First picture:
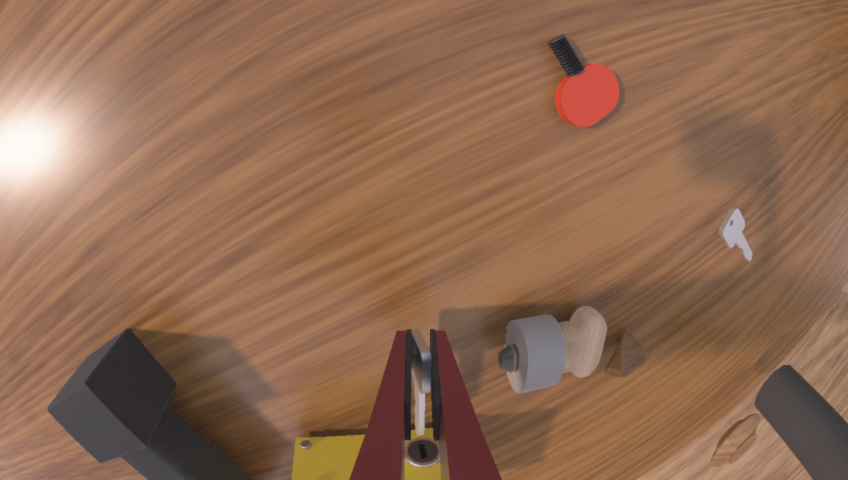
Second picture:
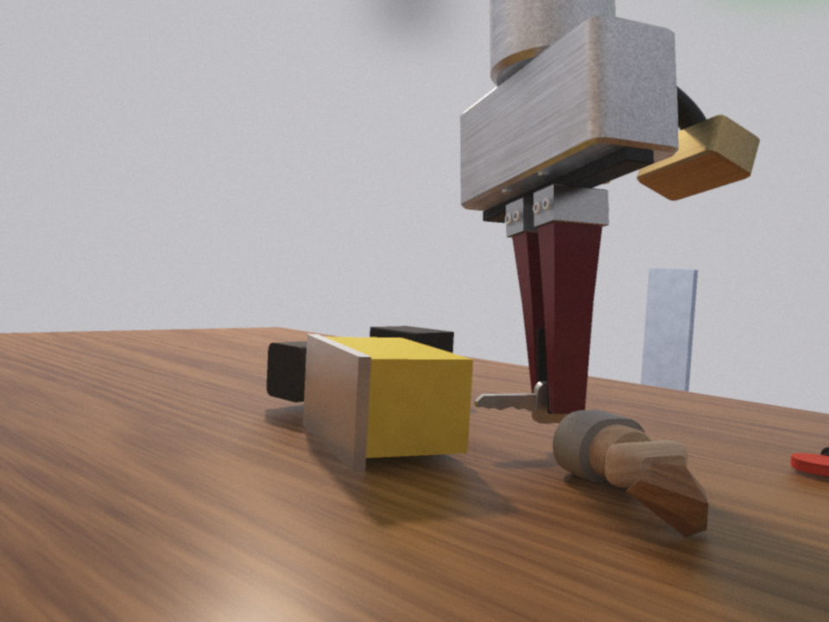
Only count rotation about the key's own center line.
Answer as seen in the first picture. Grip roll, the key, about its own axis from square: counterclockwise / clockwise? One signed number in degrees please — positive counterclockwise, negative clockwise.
15
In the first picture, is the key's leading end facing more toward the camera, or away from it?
away
